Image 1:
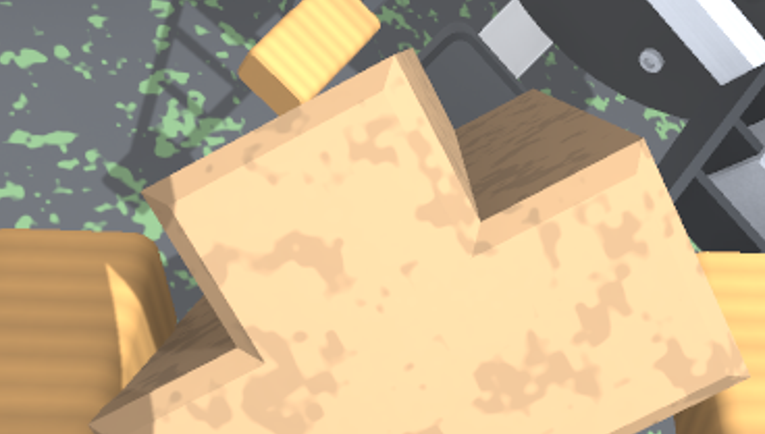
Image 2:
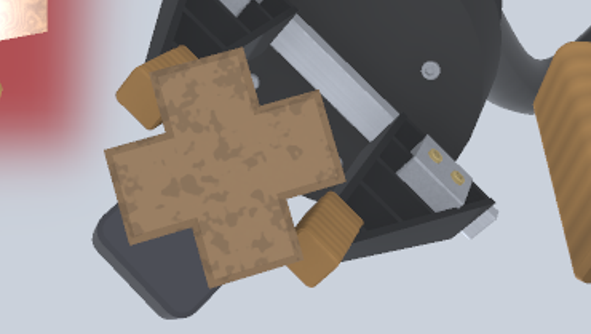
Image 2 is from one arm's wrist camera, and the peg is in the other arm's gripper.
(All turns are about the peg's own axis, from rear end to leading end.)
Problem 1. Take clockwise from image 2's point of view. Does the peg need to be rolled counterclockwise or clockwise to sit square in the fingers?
counterclockwise
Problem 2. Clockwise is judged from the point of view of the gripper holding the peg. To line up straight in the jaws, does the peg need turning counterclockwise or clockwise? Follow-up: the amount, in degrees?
clockwise, 30 degrees
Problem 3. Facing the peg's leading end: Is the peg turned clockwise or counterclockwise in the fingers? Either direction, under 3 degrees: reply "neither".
clockwise
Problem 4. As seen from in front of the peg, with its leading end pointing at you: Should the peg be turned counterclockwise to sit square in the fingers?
yes
